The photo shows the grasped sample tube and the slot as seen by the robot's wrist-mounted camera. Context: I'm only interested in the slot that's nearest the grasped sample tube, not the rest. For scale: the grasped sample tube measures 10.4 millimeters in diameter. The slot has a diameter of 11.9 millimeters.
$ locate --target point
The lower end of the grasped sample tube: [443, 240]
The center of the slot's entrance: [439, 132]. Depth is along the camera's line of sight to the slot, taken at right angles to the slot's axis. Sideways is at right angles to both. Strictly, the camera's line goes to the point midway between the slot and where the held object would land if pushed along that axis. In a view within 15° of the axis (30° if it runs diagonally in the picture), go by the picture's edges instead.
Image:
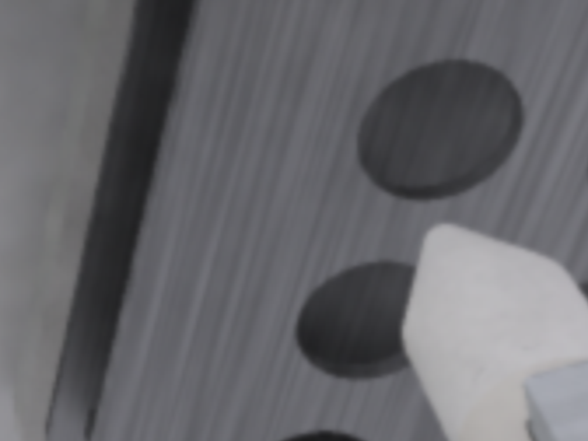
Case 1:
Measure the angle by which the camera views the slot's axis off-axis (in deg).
36°
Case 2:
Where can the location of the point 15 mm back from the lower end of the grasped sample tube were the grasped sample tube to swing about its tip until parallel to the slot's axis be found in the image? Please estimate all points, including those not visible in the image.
[526, 387]
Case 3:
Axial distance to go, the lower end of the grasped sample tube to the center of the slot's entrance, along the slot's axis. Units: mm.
12.3 mm
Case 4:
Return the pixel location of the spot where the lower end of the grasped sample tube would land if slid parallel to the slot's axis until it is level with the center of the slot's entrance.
[390, 146]
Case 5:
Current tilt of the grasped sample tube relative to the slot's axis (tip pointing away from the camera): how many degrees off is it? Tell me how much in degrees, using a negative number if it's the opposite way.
3
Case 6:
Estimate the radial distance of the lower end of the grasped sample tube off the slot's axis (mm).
3.5 mm
